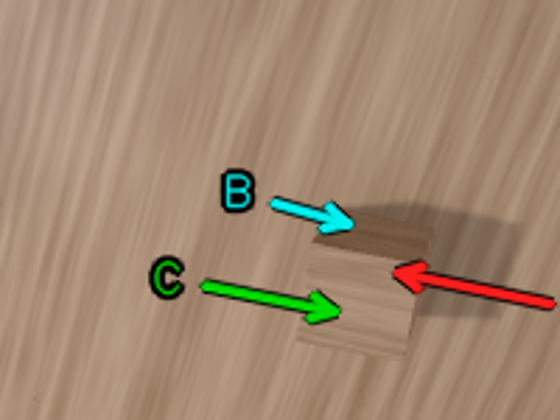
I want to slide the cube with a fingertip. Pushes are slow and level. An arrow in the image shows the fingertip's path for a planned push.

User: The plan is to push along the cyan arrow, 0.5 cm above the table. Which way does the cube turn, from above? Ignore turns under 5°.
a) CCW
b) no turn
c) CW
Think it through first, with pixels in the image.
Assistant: The push goes from [274, 203] to [347, 223].
In the image, it goes mostly right.
The center of mass is at [367, 282]. Projected to the push's height, it's at [373, 269].
The push's line passes above the center of mass.
Pushing right, above the center of mass, turns it clockwise.
Answer: c
